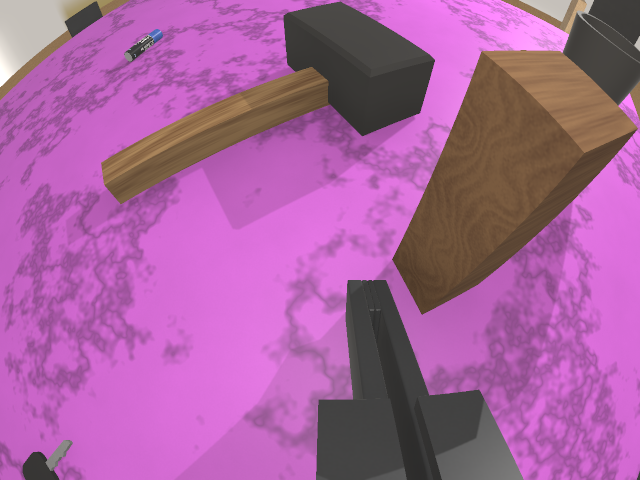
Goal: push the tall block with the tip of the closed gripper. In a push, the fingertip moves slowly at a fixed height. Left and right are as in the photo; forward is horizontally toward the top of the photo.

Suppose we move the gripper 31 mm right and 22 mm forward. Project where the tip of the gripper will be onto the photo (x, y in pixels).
(424, 255)

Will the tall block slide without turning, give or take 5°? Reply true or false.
false

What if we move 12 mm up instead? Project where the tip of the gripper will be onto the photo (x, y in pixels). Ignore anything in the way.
(369, 292)

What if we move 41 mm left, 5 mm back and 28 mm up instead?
(263, 292)
